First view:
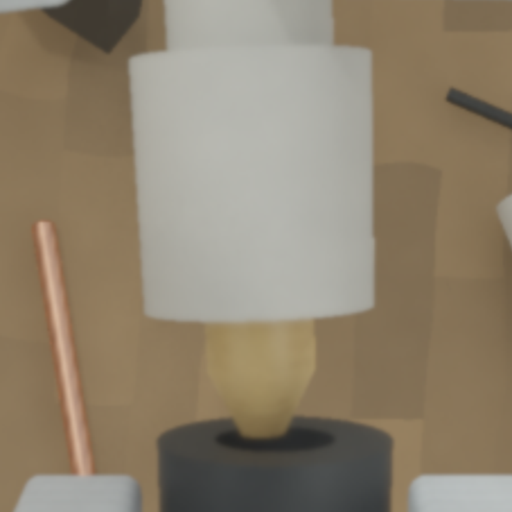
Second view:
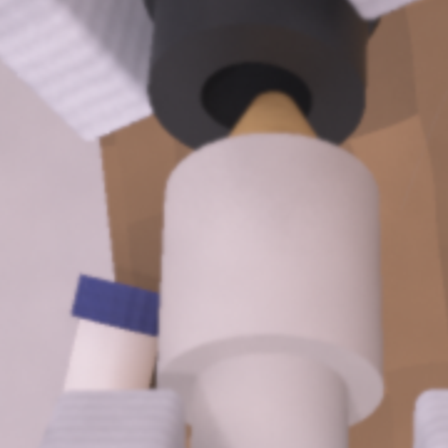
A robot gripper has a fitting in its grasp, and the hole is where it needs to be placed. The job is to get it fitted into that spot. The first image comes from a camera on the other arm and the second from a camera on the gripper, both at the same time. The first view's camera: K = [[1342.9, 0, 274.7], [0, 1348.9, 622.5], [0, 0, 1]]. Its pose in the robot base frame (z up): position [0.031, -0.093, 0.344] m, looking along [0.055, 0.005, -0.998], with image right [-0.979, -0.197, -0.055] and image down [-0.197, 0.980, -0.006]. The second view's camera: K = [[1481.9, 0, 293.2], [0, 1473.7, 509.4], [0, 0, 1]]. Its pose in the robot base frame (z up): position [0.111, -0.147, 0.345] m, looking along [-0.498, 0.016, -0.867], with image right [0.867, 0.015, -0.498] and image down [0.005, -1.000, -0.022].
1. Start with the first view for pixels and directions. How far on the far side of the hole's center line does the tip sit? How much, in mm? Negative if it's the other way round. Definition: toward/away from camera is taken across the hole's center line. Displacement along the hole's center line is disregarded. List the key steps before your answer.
The first view: tip at [263, 432], hole at [275, 438]
The second view: tip at [273, 106], hole at [256, 99]
Let g be the gap along the axis, d the offset away from the first view's camera, and s the offset to the right in the first view
s ≈ -1.0 mm
In the first view it looks 0.5 mm out along the axis: 0.98 g + 0.21 d = 0.5
In the second view it looks 1.6 mm across the axis (right is positive): 0.62 d - 0.78 s = 1.6
Solving: g = 0.2 mm, d = 1.3 mm
So: 1.3
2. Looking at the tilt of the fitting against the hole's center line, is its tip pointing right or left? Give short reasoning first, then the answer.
Tip at [263, 432]
30 mm back along its center line: [250, 50]
If it were straight, that would be at [262, 49]
The difference has a component of 12.1 px left
At about 12.85 px/mm, that's 12.1 / 12.85 = 0.9 mm
Its tail end leans asin(0.9 / 30) = 2° that way, so its tip points right
So: Right
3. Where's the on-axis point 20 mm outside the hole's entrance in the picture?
[275, 188]
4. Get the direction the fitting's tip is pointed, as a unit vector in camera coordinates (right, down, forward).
[0.03, 0.95, 0.32]
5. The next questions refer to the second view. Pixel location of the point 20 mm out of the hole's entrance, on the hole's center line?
[244, 287]
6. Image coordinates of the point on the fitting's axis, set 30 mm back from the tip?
[270, 396]
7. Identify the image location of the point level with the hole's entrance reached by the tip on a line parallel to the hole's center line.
[273, 104]
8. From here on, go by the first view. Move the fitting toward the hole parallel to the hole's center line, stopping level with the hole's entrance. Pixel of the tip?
[263, 435]
